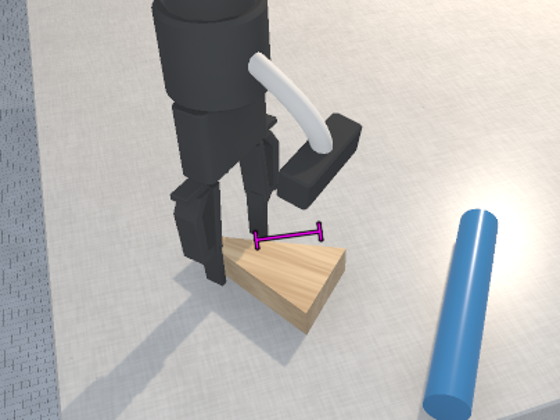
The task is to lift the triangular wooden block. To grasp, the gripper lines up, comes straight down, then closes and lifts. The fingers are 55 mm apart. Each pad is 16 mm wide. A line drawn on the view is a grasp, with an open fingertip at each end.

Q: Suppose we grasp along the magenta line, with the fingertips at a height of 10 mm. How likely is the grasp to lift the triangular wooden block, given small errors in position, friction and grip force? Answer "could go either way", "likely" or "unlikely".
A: unlikely
